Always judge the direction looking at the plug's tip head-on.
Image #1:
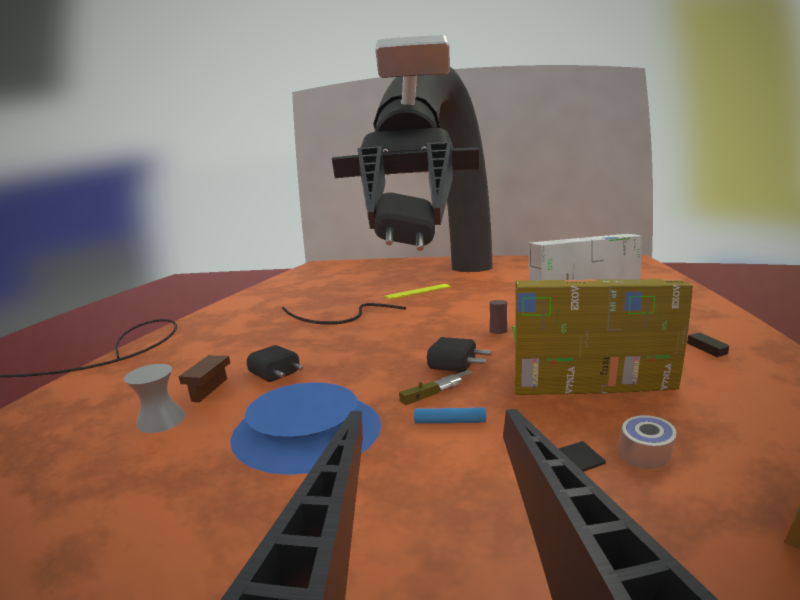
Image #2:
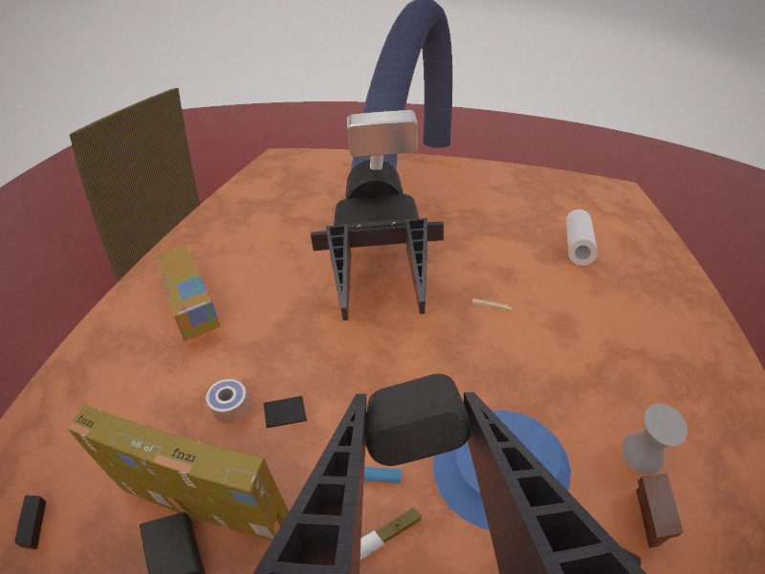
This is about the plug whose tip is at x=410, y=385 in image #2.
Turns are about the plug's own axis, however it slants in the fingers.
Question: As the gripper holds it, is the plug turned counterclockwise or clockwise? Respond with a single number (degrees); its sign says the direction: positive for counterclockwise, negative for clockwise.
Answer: -17

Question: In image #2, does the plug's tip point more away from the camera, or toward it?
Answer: Away

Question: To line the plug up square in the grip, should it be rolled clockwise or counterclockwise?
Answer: Counterclockwise
